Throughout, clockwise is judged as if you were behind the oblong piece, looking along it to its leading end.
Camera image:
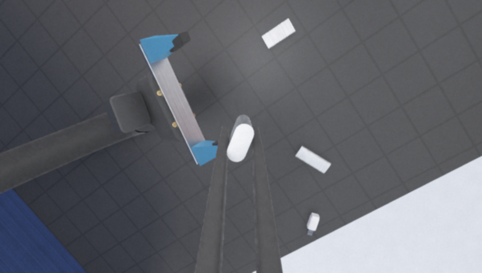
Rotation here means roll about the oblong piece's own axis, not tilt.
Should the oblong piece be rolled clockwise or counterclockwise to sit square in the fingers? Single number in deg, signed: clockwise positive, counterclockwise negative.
-21
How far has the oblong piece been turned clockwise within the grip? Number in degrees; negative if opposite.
21
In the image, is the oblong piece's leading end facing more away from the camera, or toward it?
Away
